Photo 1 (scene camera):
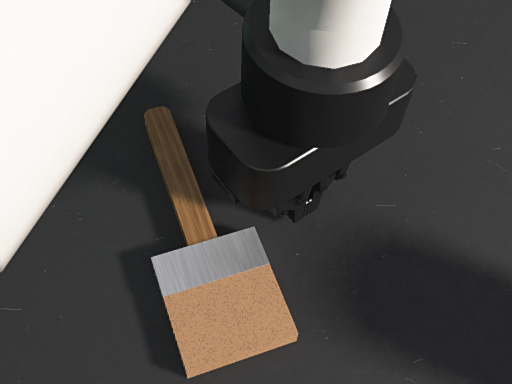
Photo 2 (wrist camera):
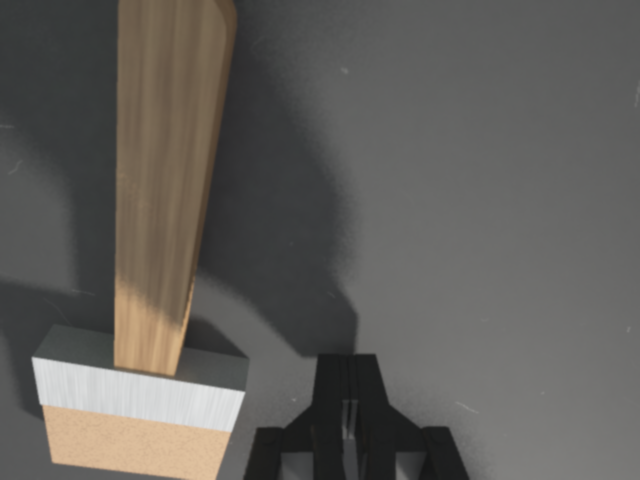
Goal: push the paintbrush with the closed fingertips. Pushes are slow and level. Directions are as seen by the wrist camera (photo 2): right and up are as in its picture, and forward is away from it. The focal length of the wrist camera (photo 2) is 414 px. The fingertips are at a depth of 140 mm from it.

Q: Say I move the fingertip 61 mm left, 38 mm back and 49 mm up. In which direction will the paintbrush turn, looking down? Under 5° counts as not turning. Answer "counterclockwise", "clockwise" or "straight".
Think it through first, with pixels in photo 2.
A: The push goes from (345, 373) to (108, 223).
In photo 2, it goes mostly left.
The center of mass is at (149, 365).
The push's line passes above the center of mass.
Pushing left, above the center of mass, turns it counterclockwise.
Answer: counterclockwise
